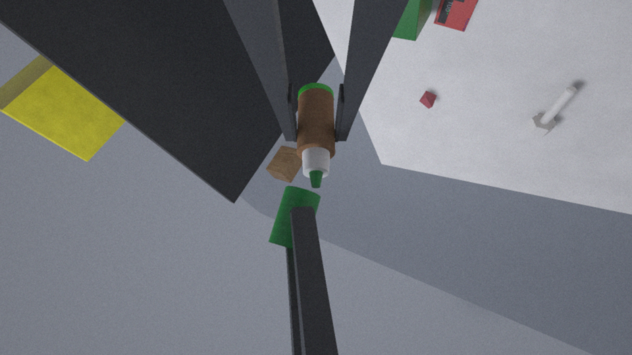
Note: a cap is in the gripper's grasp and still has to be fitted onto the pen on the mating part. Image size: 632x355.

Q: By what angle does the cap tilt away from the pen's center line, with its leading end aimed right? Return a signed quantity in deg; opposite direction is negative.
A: 15
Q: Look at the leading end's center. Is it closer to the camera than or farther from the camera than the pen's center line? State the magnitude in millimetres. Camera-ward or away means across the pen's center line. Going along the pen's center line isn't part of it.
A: 3.4 mm closer
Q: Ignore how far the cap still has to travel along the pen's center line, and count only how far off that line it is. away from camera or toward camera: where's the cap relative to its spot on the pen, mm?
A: toward camera, 3.4 mm
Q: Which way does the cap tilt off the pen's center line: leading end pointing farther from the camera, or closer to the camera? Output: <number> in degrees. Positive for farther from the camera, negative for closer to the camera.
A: -11
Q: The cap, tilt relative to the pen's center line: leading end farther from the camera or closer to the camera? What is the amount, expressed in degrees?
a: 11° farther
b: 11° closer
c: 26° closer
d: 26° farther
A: b
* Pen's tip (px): (315, 186)
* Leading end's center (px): (303, 191)
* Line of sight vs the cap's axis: 80°
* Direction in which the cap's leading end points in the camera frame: [0.27, -0.93, 0.23]
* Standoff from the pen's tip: 4.4 mm
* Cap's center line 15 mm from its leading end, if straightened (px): (302, 220)
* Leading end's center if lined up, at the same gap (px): (315, 194)
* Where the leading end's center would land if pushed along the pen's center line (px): (303, 184)
